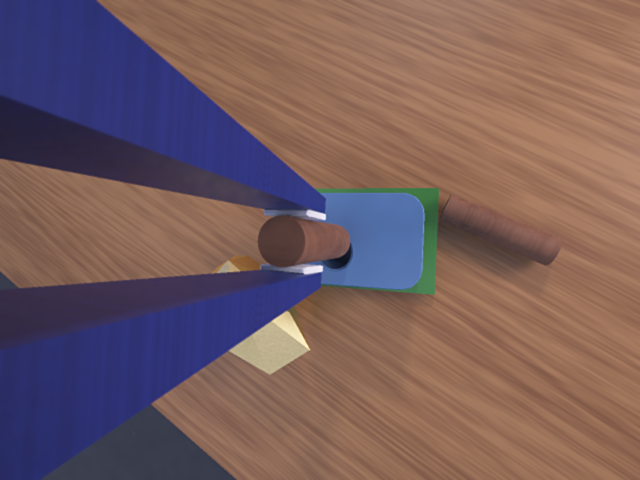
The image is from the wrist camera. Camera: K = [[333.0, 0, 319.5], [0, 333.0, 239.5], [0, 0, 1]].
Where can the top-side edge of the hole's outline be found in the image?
(334, 235)
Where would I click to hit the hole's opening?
(334, 252)
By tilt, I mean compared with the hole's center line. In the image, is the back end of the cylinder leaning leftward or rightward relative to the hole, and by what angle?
Leftward, 3°
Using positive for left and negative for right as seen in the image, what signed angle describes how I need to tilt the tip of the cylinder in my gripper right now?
3°
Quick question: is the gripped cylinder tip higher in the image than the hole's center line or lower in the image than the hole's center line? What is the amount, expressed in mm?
5.7 mm higher
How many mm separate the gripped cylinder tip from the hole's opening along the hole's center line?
Can't tell exactly from nearly end-on: probably 0 to 13 mm. A side view would help.
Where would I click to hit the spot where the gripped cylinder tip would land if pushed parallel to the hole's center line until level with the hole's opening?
(334, 241)
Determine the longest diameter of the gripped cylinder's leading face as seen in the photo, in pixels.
34
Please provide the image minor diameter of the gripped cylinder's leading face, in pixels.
32
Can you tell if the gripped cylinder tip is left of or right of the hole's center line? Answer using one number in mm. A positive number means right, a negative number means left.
0.2
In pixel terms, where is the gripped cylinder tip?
(333, 241)
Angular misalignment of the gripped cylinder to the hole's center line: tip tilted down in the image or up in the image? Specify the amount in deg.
1 degree down
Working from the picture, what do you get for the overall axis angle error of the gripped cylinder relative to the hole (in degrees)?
3
